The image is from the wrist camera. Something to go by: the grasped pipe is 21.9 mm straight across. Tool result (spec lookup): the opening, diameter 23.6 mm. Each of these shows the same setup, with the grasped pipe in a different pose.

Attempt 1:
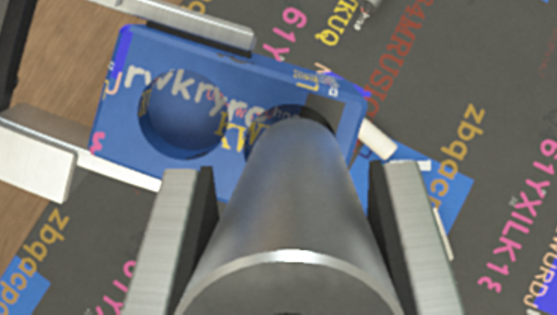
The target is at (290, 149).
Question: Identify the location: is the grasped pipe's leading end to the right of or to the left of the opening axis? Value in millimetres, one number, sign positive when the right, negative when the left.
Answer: 2
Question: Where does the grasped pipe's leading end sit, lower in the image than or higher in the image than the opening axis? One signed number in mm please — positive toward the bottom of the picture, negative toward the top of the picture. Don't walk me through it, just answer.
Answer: 2
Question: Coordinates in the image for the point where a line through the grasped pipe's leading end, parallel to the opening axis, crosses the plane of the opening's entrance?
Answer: (296, 157)
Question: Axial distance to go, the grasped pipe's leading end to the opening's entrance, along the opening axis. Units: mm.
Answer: Can't tell exactly when looking along the axis: roughly 2 to 18 mm. A look from the side would settle it.

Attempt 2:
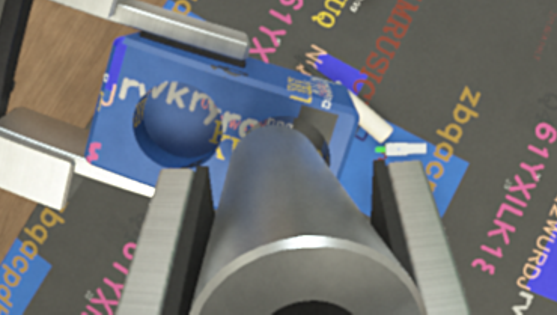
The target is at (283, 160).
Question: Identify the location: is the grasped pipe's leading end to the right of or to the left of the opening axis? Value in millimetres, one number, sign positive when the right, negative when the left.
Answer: -2
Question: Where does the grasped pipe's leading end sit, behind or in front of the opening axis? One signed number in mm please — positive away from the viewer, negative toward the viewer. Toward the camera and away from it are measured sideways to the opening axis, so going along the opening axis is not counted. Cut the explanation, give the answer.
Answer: 0
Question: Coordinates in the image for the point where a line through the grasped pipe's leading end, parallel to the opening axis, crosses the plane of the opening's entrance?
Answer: (275, 160)
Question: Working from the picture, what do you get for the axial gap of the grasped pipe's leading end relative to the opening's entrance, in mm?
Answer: 7

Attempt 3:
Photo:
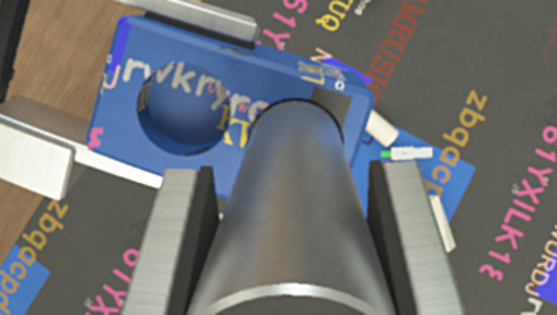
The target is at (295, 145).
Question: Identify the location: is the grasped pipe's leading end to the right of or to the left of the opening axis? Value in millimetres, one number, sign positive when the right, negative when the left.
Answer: 0
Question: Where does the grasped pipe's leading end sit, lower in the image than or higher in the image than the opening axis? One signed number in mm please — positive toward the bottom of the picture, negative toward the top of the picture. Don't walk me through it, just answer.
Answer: 0
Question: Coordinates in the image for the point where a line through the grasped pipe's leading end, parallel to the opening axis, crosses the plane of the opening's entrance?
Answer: (295, 145)
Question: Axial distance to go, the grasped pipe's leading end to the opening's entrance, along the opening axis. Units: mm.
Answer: Can't tell exactly when looking along the axis: roughly 0 to 13 mm. A look from the side would settle it.

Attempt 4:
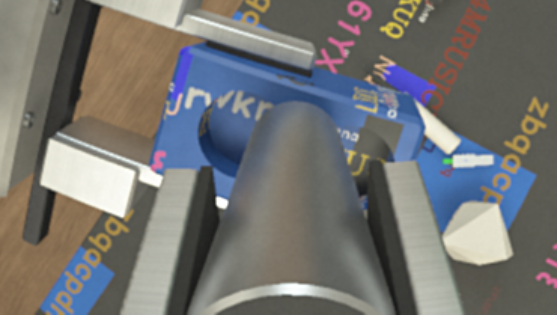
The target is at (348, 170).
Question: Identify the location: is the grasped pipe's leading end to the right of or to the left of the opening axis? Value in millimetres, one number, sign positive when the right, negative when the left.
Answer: -14
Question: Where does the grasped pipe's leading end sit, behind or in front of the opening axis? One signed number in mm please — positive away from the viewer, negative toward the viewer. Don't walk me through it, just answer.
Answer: -5
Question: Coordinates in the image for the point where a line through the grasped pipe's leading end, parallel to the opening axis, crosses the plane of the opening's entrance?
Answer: (298, 138)
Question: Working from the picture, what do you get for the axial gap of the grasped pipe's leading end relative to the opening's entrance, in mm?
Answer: 6

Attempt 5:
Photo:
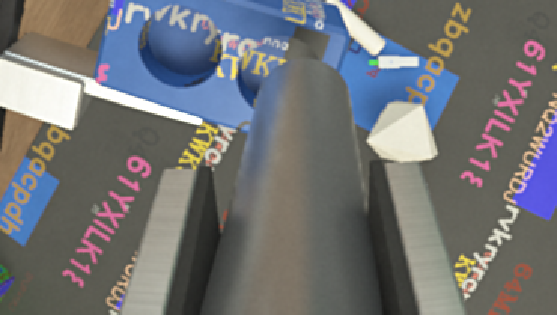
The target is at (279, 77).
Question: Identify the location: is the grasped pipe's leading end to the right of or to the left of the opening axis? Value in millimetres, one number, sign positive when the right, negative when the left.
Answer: 6
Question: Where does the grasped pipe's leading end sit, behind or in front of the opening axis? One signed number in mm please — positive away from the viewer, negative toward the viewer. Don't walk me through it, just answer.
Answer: -1
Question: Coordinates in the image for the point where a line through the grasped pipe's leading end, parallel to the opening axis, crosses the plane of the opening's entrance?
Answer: (302, 74)
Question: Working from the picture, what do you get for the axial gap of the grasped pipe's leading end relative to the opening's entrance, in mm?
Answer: 21

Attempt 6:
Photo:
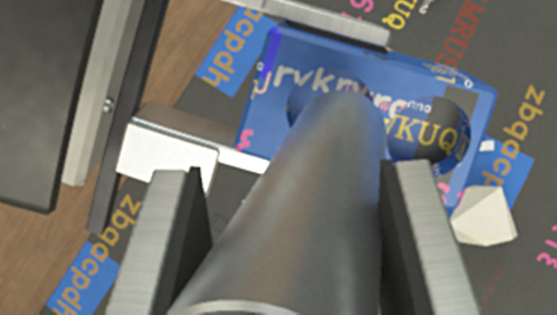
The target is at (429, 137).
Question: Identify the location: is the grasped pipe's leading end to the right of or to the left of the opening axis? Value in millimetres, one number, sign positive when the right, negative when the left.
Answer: -24
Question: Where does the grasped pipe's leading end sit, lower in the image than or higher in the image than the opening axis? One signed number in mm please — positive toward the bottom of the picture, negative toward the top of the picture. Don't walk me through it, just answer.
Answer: -6
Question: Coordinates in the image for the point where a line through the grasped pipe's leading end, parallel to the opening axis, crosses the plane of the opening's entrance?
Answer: (339, 118)
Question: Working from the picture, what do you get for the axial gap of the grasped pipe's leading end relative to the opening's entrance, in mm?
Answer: 17

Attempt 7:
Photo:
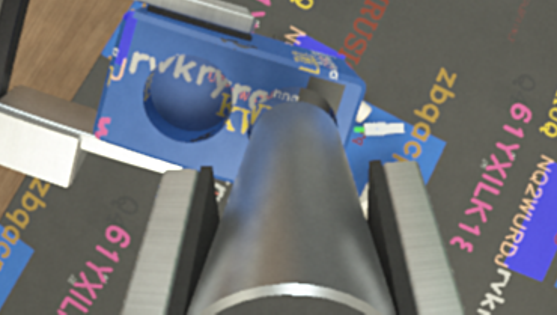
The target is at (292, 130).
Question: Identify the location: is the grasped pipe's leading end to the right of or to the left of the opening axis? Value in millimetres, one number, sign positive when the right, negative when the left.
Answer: 0
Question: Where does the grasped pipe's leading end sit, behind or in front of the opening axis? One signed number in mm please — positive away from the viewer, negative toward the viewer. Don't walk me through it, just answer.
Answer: 1
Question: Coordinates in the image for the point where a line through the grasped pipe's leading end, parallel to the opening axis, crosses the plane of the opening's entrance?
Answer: (292, 132)
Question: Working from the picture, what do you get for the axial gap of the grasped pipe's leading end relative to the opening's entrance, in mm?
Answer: 11

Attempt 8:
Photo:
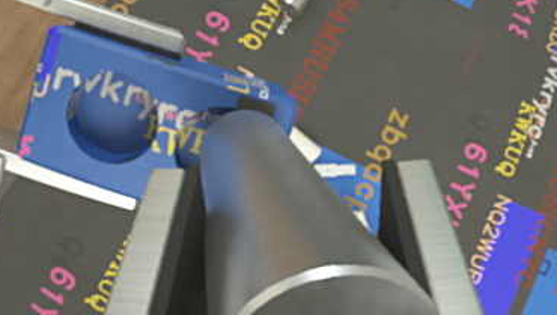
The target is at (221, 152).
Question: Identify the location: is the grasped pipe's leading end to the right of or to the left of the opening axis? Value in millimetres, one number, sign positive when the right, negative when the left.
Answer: 6
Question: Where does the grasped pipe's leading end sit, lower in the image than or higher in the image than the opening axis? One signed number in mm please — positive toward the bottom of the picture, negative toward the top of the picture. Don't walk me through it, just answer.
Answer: -1
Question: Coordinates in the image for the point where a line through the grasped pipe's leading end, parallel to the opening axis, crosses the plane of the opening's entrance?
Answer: (244, 150)
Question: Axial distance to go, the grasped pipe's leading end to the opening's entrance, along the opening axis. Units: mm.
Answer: Can't tell exactly when looking along the axis: roughly 2 to 17 mm. A look from the side would settle it.
